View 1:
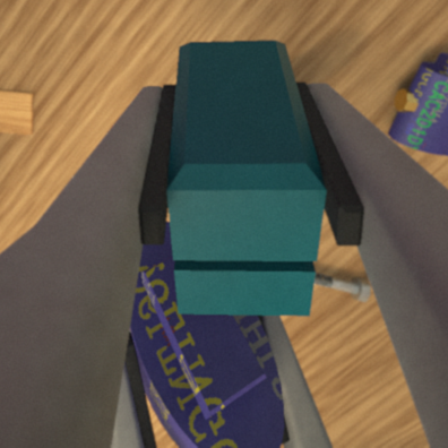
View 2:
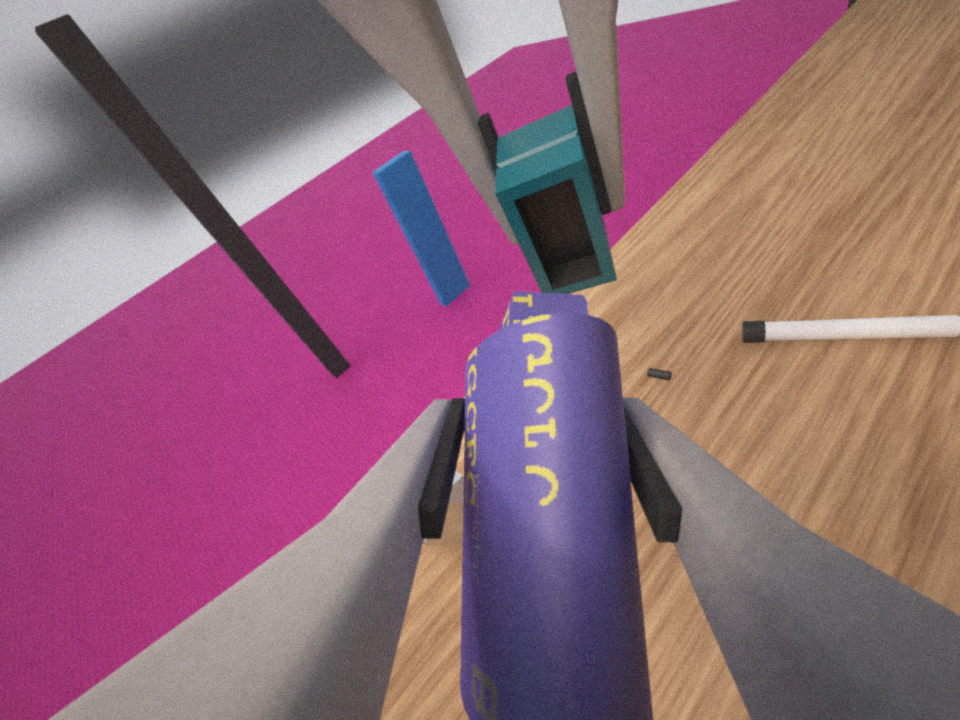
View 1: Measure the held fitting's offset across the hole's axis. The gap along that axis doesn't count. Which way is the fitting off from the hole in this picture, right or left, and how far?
Left, 6.4 mm

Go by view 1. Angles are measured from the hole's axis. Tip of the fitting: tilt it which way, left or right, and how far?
7° to the left

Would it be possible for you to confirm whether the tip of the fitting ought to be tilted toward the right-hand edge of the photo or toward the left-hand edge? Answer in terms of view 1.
It ought to be tilted toward the left-hand edge.

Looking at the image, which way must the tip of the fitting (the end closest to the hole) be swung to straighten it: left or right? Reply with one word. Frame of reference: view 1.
left

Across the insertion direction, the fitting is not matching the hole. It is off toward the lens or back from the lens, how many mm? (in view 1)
Toward the lens, 2.5 mm.

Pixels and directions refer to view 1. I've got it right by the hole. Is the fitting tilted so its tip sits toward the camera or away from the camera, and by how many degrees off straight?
Tip toward the camera, 19°

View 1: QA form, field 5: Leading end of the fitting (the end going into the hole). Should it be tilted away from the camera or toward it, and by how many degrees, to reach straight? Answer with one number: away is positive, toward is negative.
19°
